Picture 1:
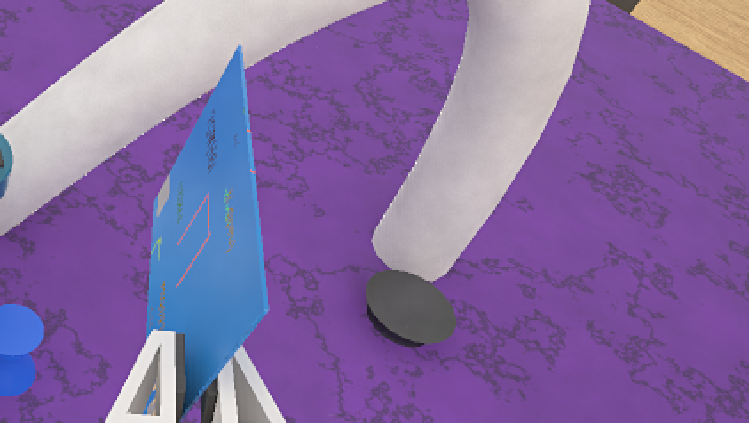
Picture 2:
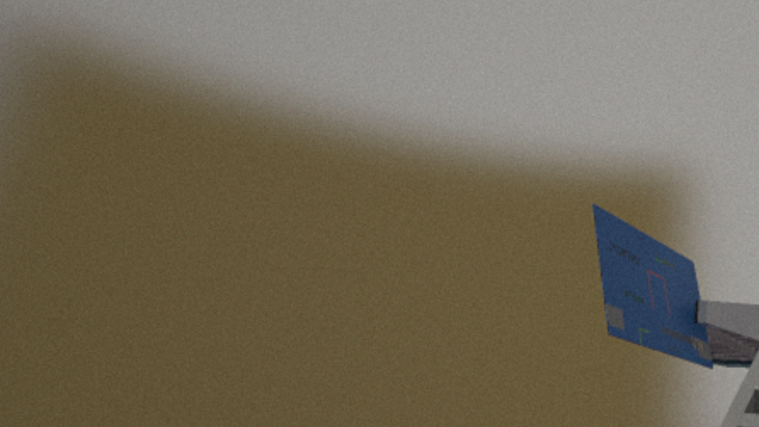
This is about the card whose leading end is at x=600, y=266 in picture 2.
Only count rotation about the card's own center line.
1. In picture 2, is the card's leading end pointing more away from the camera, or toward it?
Toward
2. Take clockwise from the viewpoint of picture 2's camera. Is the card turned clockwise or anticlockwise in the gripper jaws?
Anticlockwise
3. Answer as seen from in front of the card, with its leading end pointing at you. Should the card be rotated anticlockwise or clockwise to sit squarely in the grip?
Clockwise
